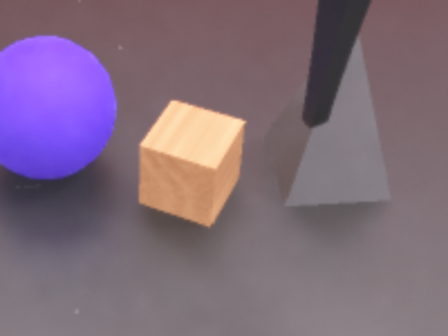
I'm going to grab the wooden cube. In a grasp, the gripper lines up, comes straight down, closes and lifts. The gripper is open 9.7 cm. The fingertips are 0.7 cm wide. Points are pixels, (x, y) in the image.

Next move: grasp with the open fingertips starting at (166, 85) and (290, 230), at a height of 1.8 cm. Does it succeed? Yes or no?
No
